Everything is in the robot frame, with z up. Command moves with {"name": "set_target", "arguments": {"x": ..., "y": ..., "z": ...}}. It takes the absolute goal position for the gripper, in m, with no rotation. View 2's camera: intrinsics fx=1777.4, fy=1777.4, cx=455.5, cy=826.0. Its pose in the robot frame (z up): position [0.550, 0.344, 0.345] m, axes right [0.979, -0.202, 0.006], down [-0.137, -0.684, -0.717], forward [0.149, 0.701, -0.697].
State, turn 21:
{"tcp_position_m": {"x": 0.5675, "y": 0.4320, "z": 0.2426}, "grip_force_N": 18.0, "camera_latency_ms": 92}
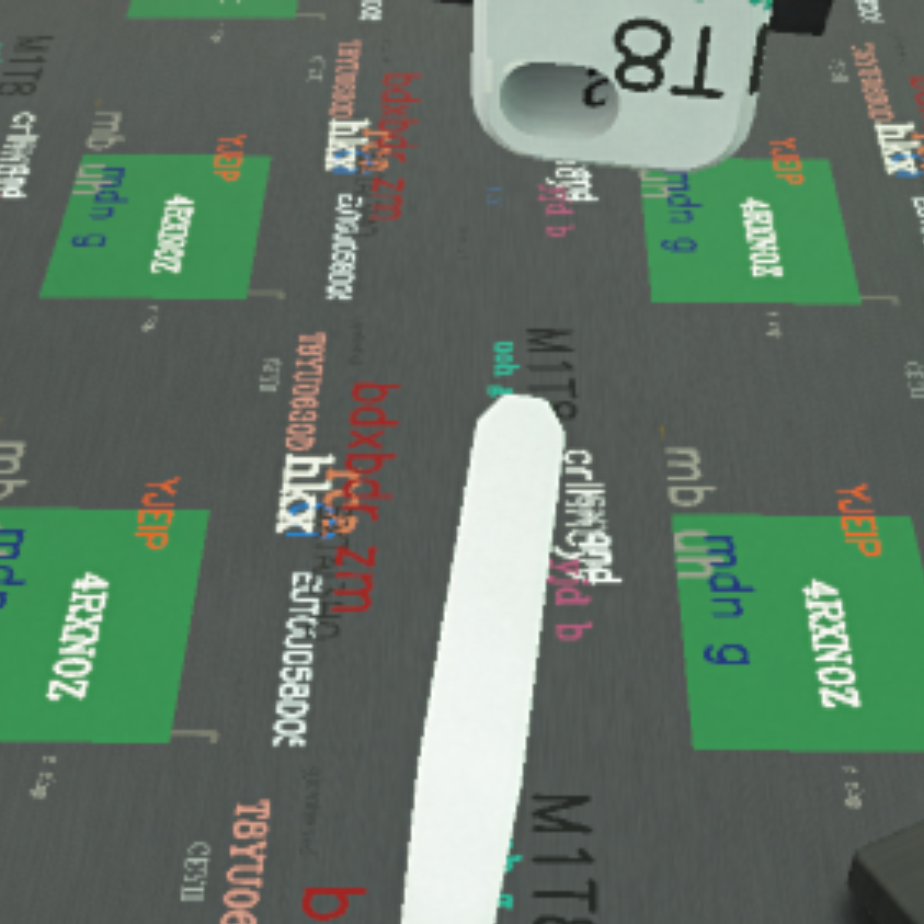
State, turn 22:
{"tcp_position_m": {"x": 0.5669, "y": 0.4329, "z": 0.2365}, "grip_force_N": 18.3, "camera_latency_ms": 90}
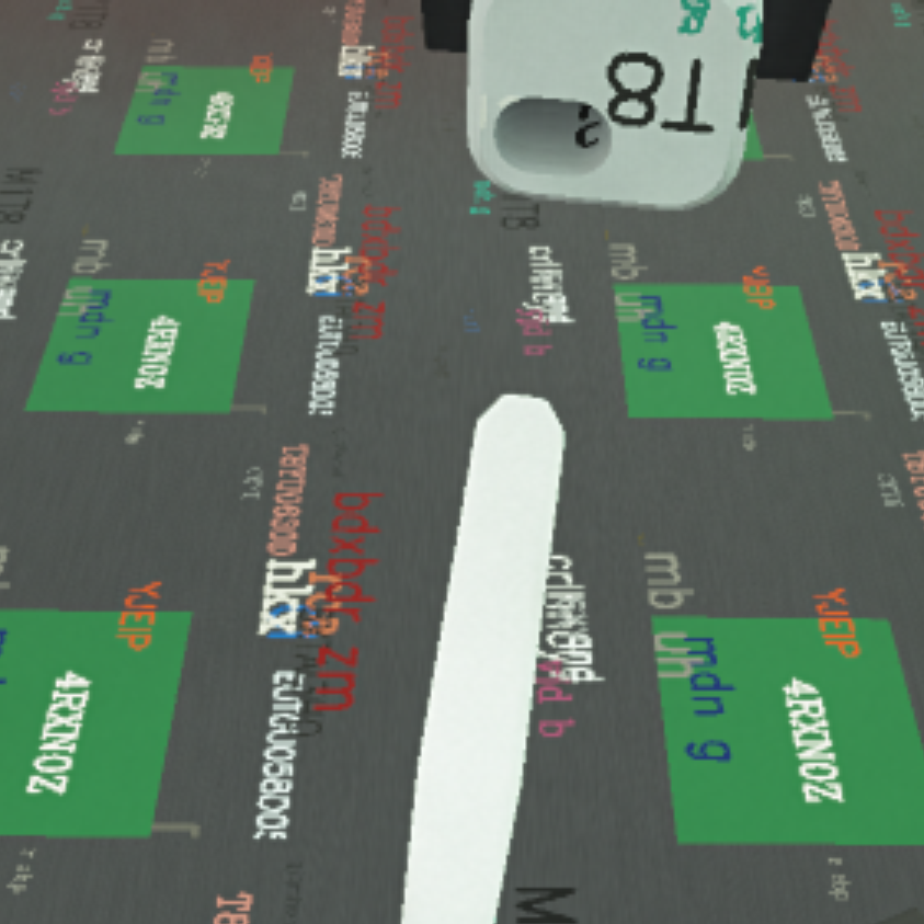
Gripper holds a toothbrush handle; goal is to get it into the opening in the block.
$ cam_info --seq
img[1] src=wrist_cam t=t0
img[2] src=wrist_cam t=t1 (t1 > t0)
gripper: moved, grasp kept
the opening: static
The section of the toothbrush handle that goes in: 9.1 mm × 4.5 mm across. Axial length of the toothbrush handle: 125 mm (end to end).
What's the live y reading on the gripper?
0.4329 m
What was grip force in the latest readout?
18.3 N
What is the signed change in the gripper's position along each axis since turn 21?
{"x": -0.0006, "y": 0.0009, "z": -0.0061}
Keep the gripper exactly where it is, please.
{"name": "set_target", "arguments": {"x": 0.5669, "y": 0.4329, "z": 0.2365}}
